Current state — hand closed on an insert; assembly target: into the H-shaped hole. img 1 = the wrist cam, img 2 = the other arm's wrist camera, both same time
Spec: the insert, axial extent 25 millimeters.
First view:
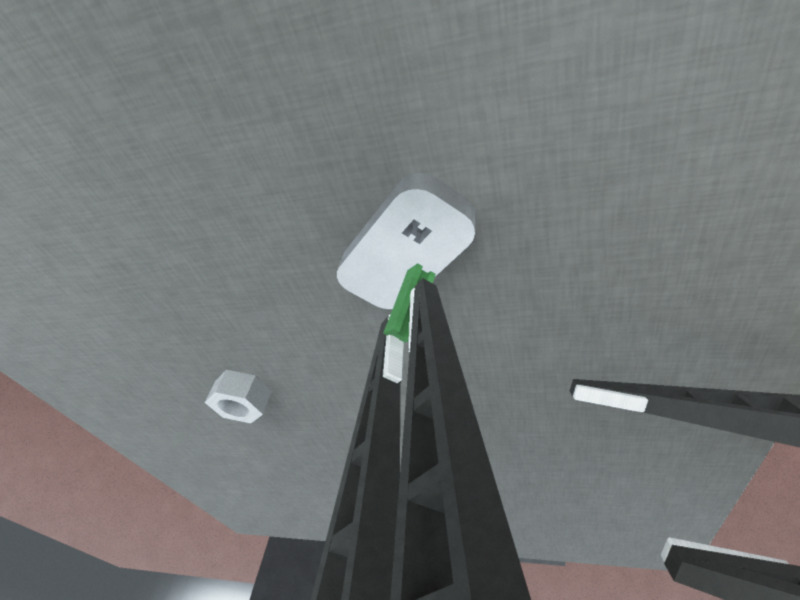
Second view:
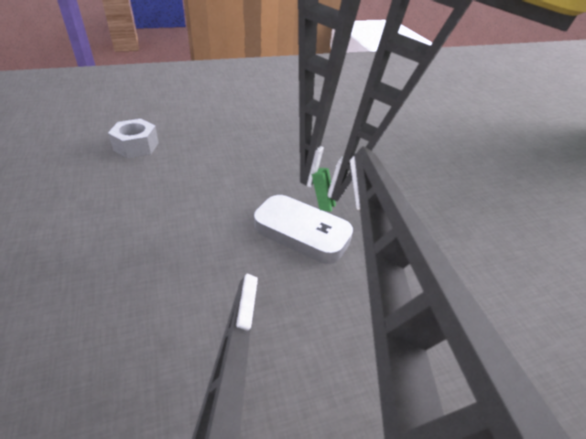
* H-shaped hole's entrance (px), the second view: (324, 228)

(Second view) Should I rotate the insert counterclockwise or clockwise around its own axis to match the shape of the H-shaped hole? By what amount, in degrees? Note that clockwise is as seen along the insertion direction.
0 degrees
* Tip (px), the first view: (421, 271)
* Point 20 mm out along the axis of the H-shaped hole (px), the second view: (327, 204)
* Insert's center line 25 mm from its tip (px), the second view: (320, 171)

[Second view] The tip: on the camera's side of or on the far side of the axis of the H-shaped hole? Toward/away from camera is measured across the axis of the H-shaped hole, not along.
Camera's side

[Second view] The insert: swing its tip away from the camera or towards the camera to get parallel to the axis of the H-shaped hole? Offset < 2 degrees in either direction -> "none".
Away

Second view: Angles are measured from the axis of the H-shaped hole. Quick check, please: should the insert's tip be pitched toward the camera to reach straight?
No
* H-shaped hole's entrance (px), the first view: (416, 232)
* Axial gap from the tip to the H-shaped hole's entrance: 20.8 mm

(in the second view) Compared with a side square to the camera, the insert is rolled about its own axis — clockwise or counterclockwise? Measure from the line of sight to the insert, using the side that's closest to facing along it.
Clockwise
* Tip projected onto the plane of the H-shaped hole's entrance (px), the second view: (324, 232)
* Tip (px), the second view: (327, 207)
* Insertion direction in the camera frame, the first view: [0.14, -0.72, 0.68]
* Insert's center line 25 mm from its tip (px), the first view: (398, 335)
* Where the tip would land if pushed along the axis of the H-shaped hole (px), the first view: (427, 234)

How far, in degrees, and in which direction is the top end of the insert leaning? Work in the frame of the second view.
18° to the left

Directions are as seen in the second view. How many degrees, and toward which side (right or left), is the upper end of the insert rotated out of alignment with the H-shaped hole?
18° to the left
